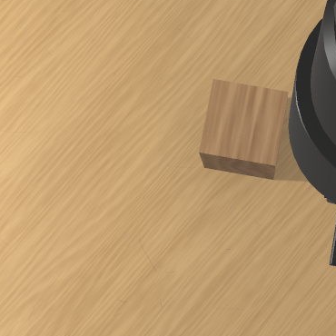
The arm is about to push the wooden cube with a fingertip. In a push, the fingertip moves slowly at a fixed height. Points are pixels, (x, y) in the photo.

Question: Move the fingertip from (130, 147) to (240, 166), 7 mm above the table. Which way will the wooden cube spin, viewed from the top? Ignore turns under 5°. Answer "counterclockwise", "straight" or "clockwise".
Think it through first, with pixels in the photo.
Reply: In the photo, it goes mostly right.
The center of mass is at (244, 131). Projected to the push's height, it's at (245, 137).
The push's line passes below the center of mass.
Pushing right, below the center of mass, turns it counterclockwise.
Answer: counterclockwise
